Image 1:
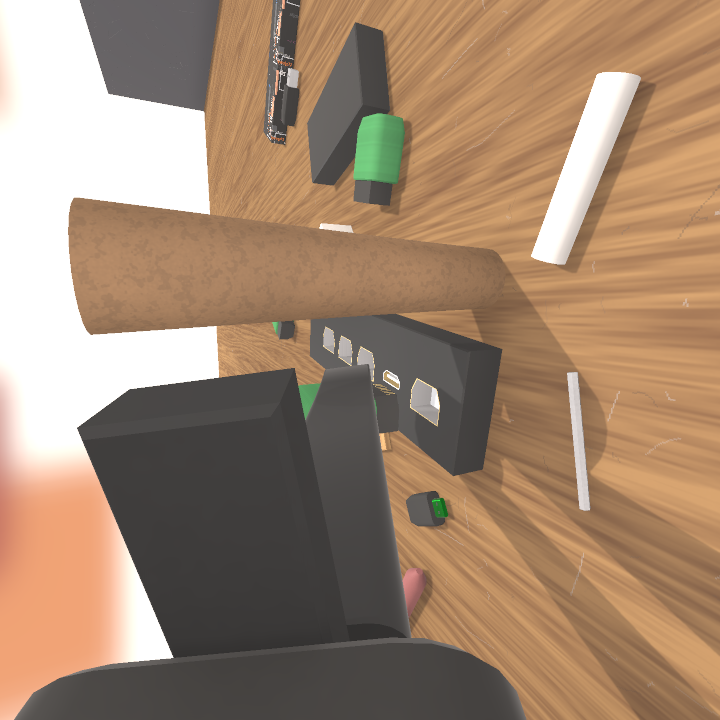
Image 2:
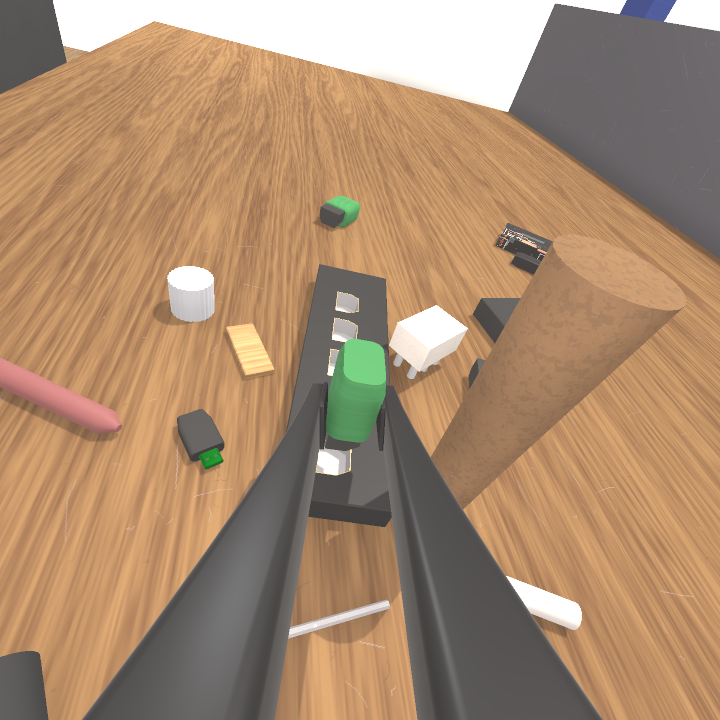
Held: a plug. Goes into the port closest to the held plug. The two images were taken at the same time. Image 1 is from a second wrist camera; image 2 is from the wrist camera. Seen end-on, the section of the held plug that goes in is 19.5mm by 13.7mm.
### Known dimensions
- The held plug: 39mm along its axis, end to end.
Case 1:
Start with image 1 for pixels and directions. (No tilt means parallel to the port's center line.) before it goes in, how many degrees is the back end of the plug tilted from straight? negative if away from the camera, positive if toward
-3°
